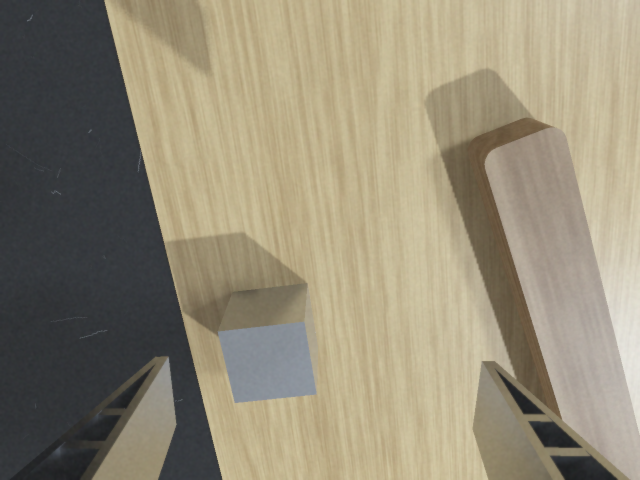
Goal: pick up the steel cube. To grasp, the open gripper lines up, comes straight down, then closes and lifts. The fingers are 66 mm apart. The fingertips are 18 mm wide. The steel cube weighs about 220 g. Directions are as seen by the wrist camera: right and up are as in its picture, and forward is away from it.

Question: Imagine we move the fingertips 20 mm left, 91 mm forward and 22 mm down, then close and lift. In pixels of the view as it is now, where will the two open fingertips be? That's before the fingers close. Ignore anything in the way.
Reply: (187, 379) and (355, 381)

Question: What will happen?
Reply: It's held firmly, and lifts cleanly.
